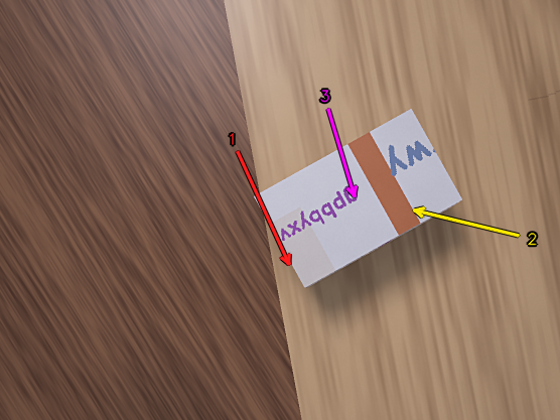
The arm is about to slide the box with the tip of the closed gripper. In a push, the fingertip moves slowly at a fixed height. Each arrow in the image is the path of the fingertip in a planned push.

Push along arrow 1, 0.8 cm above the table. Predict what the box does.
It slides, and turns counterclockwise by about 40° (seen from above).
